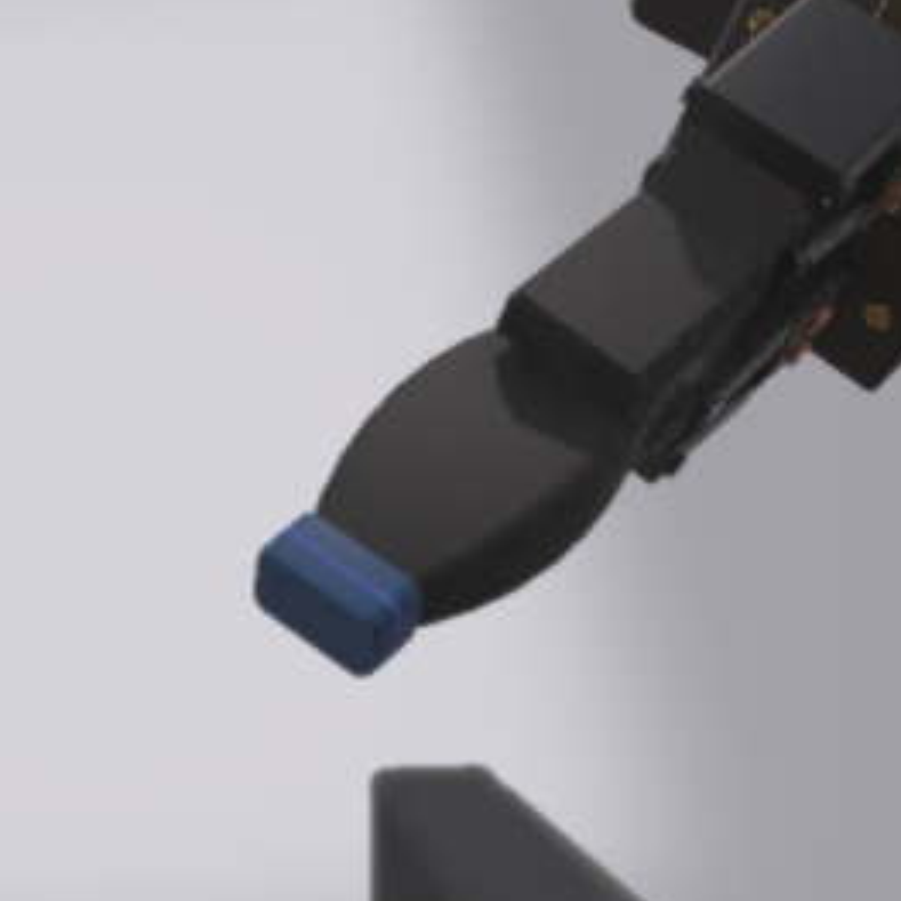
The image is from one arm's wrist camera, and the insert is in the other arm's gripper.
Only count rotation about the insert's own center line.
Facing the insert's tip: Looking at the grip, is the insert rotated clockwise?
no
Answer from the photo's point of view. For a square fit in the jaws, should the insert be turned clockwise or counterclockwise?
clockwise
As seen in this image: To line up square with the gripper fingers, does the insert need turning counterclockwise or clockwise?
clockwise
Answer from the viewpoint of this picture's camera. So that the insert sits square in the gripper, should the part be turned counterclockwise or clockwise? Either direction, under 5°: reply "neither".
clockwise
